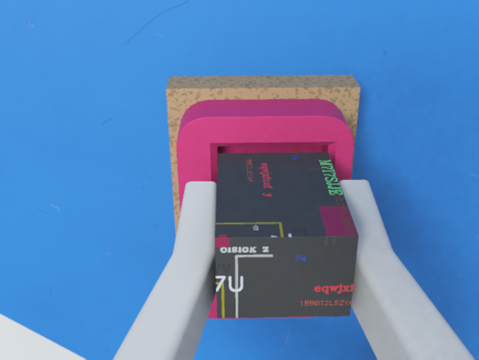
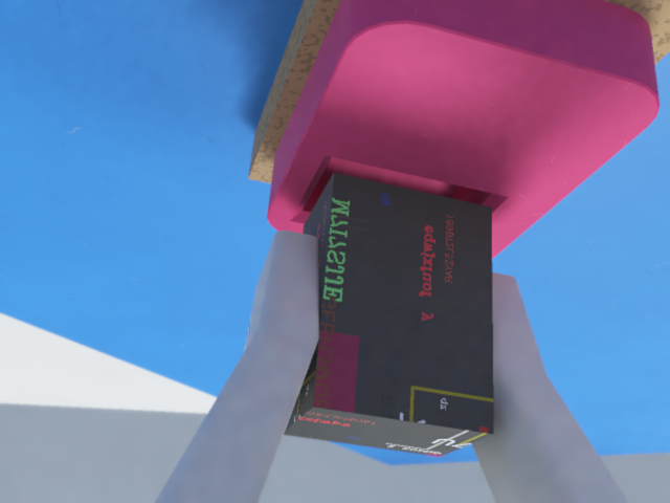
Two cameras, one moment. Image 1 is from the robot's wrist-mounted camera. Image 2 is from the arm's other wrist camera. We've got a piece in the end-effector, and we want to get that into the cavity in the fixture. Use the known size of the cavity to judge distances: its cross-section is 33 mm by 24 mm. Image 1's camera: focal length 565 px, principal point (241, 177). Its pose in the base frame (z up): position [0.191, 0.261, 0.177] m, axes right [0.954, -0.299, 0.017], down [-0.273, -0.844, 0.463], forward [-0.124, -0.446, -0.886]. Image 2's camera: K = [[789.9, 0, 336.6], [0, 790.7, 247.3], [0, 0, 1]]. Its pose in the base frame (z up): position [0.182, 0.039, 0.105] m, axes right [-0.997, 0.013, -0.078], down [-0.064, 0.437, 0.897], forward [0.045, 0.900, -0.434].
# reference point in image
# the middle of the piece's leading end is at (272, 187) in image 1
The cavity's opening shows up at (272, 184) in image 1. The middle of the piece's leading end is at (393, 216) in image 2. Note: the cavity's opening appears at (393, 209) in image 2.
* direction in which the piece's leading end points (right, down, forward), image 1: [-0.02, -0.46, 0.89]
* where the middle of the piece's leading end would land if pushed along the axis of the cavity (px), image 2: (394, 209)
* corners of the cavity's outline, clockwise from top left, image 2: (332, 163), (494, 199), (445, 248), (301, 218)
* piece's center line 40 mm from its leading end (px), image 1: (283, 268)
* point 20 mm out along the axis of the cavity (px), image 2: (389, 300)

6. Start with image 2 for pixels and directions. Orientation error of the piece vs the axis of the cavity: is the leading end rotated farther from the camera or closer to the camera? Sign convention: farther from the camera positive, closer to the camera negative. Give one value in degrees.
0
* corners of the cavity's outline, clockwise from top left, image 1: (216, 149), (329, 148), (324, 217), (218, 219)
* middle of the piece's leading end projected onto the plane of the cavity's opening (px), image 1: (272, 184)

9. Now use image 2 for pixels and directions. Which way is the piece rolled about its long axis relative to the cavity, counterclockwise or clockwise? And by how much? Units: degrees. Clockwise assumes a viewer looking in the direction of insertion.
0°
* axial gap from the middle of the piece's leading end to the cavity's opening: 2 mm
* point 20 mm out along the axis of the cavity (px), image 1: (277, 219)
